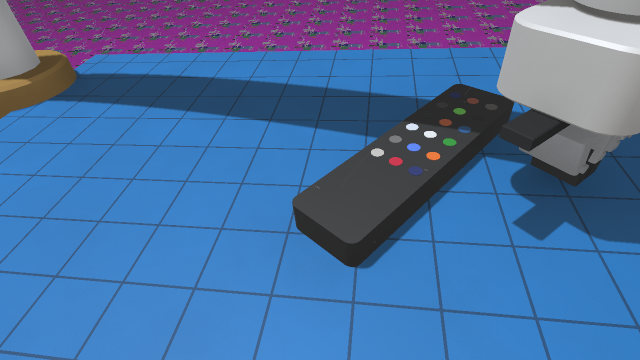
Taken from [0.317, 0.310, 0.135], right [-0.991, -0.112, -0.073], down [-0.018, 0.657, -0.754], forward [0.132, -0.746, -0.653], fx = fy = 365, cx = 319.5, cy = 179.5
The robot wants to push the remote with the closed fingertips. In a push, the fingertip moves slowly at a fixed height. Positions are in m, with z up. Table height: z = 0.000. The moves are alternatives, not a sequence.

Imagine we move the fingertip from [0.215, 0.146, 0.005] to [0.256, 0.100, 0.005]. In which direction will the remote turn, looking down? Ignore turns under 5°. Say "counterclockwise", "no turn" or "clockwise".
counterclockwise

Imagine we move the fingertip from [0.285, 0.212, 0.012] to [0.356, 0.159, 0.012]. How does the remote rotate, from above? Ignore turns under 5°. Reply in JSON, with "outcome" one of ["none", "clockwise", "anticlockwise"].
{"outcome": "clockwise"}

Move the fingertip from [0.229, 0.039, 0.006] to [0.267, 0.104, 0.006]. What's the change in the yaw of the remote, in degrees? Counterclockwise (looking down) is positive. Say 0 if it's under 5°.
0

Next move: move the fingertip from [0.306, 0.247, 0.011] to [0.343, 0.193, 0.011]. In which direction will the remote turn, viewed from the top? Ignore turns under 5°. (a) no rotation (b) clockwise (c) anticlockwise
b

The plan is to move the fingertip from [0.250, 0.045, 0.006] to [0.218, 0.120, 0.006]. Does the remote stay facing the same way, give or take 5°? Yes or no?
No

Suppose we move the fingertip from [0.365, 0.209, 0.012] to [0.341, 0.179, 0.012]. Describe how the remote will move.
It slides along with almost no turn.

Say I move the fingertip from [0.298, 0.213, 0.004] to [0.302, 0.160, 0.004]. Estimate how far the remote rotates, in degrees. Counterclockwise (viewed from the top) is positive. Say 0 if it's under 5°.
-17

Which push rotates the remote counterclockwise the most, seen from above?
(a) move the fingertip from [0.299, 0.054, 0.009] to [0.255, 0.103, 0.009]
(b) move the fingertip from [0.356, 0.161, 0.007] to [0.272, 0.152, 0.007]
(b)
